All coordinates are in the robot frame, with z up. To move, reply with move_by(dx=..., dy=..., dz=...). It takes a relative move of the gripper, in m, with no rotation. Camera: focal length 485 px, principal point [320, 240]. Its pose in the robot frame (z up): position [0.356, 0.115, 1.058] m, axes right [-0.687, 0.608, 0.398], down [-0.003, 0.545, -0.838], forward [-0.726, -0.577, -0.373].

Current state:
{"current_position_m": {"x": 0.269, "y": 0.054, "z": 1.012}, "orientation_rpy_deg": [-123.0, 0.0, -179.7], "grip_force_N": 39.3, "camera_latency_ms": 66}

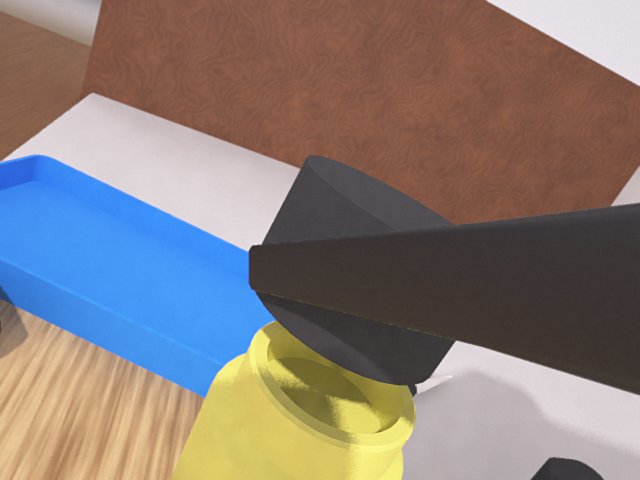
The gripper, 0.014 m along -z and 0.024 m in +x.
move_by(dx=0.024, dy=0.000, dz=-0.014)
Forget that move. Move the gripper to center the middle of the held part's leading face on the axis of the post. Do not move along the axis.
move_by(dx=-0.001, dy=0.006, dz=0.000)
